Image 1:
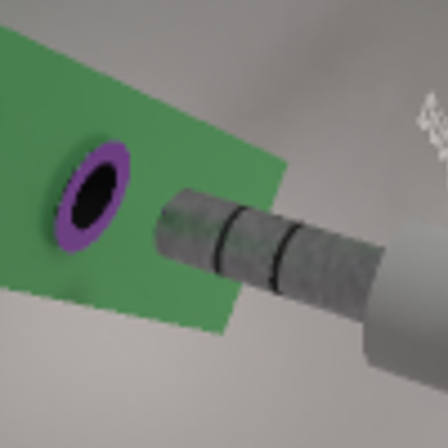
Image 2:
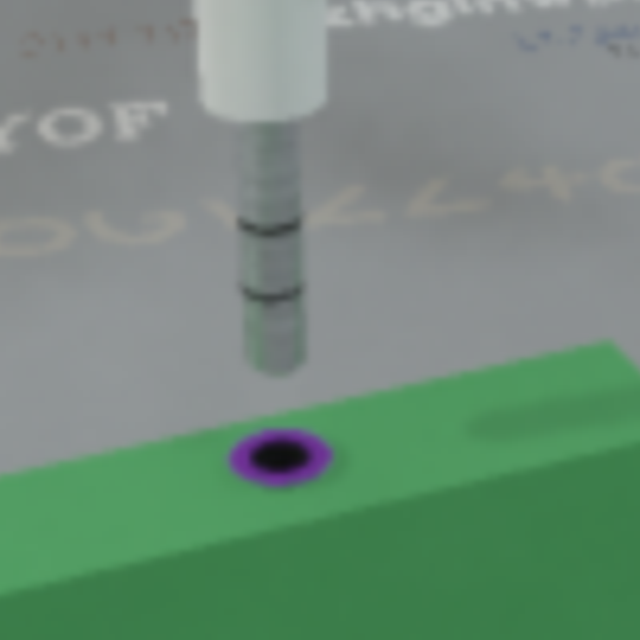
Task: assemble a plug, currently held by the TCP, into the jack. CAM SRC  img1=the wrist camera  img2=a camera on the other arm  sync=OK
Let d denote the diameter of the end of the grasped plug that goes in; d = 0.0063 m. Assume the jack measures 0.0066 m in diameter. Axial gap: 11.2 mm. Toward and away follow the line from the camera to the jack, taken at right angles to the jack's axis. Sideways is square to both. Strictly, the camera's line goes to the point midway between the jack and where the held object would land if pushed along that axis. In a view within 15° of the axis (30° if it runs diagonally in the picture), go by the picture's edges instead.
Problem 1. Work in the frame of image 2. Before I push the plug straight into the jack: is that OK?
Yes. It's lined up and straight, so slide it straight in.
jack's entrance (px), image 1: (94, 195)
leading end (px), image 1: (169, 219)
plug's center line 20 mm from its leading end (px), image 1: (315, 266)
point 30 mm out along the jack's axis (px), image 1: (306, 263)
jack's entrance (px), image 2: (280, 456)
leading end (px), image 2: (276, 364)
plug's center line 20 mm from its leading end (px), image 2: (268, 188)
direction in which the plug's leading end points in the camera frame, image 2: [0.00, 0.85, 0.52]
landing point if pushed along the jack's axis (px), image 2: (280, 456)
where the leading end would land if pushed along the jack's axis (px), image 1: (94, 195)
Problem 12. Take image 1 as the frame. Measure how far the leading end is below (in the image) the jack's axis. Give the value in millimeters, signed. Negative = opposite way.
0.0
